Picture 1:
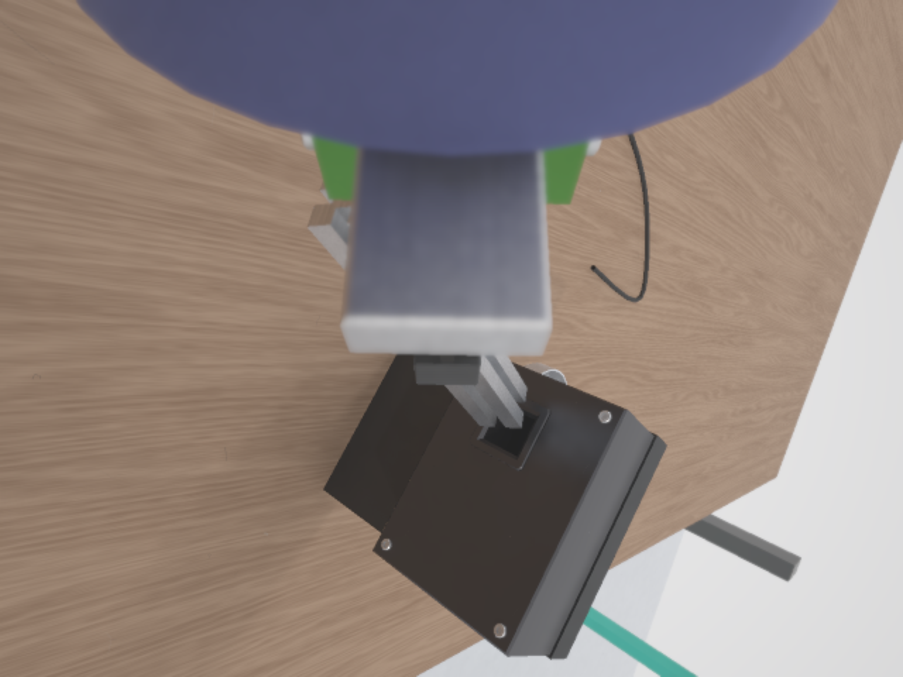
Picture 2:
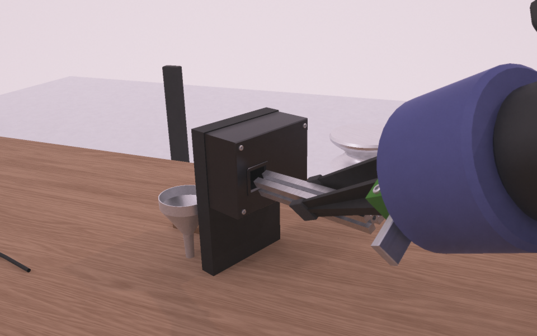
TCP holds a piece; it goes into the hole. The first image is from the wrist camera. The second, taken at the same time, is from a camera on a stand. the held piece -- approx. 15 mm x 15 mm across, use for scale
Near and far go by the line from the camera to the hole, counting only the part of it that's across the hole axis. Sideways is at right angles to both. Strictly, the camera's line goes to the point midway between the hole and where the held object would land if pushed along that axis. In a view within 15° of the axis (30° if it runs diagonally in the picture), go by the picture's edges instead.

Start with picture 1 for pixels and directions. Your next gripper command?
Swing the piece's rear end 9.0° down in the image and 5.6° away from the camera, pivoting on its leading end. Turn it 23.3° clockwise, as seen from its rear end. Move the piece 5.0 mm down in the image. Then push it straight in.

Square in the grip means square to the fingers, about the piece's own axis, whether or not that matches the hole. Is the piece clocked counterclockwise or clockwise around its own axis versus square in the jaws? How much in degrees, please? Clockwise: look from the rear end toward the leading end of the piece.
8.0° clockwise
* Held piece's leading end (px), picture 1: (503, 406)
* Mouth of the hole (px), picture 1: (508, 426)
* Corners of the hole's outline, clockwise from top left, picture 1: (501, 399), (536, 415), (515, 455), (481, 437)
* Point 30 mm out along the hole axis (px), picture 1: (468, 401)
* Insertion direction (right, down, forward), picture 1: [0.50, 0.38, 0.78]
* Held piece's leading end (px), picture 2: (263, 182)
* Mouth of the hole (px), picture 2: (258, 178)
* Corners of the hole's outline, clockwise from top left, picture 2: (251, 172), (265, 166), (265, 184), (251, 190)
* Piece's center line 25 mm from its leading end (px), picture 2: (283, 189)
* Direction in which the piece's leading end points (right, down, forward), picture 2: [-0.62, -0.18, 0.77]
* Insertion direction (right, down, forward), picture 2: [-0.73, -0.24, 0.64]
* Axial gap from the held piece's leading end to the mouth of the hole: 10.6 mm
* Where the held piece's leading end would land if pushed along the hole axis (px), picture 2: (254, 179)
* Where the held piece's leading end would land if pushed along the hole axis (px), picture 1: (516, 415)

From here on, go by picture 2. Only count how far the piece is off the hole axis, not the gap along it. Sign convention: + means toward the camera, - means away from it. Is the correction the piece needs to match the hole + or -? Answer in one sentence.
The correction is -.

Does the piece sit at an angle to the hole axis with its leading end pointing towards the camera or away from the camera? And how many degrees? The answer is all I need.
10.5° away
